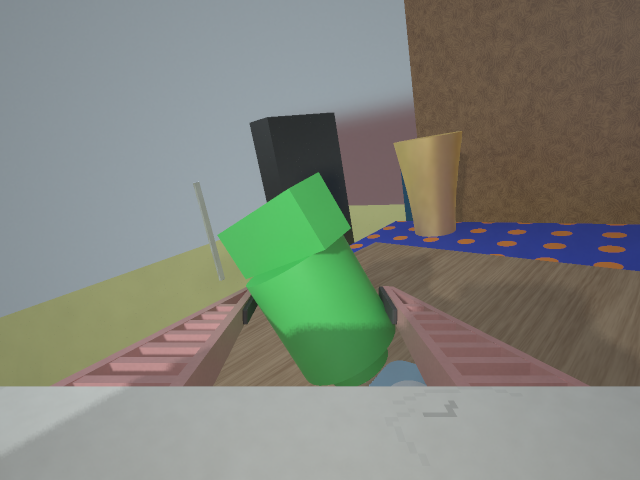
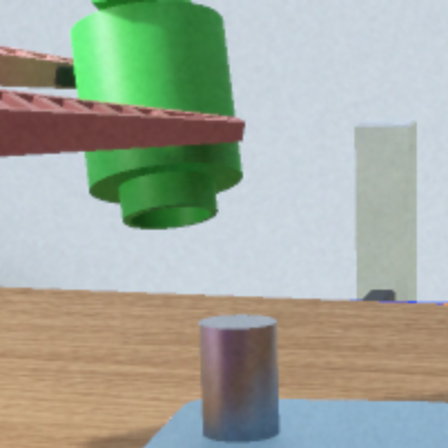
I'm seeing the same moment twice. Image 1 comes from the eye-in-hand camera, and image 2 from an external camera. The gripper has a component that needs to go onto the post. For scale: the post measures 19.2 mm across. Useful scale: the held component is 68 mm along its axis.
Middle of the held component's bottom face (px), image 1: (359, 365)
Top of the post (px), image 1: (409, 396)
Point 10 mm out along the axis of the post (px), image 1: (406, 375)
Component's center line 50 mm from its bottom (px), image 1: (290, 251)
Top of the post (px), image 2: (237, 321)
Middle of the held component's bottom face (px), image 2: (170, 217)
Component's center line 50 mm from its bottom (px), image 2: (146, 21)
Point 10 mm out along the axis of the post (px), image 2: (236, 281)
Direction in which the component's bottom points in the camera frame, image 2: [0.13, 0.99, -0.06]
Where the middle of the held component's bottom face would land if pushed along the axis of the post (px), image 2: (174, 314)
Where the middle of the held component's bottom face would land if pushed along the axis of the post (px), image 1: (368, 417)
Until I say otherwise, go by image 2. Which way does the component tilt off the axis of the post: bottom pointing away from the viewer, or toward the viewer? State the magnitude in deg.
Toward, 21°
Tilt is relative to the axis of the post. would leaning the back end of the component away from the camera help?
no
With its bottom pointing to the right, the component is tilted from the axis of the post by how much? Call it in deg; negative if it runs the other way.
+5
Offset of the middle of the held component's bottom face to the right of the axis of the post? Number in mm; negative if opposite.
-16
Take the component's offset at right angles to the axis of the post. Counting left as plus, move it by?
-16 mm
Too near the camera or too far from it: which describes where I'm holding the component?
Too far from it.
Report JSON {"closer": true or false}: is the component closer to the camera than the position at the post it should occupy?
{"closer": false}
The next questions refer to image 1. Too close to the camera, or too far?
Too close.
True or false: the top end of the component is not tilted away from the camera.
False
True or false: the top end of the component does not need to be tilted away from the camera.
True
